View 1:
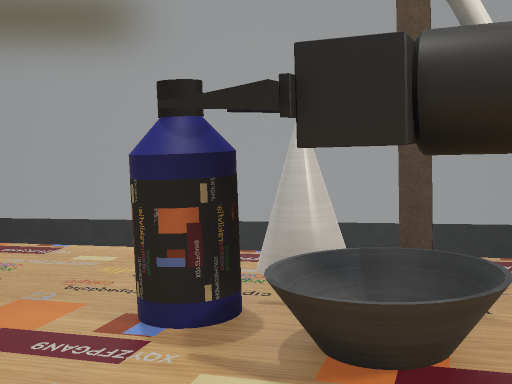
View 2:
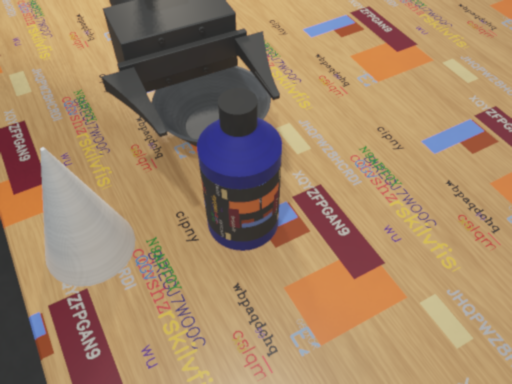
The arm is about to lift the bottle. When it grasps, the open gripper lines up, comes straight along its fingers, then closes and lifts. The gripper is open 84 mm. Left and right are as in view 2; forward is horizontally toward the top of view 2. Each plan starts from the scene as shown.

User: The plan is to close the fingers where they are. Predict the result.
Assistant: A finger catches its edge, and pushes it aside.

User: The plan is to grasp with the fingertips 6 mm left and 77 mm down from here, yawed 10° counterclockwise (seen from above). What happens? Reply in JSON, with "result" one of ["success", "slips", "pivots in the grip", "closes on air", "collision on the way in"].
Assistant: {"result": "collision on the way in"}

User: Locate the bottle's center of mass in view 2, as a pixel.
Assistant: (241, 179)

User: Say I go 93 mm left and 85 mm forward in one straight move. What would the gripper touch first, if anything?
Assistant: Nothing
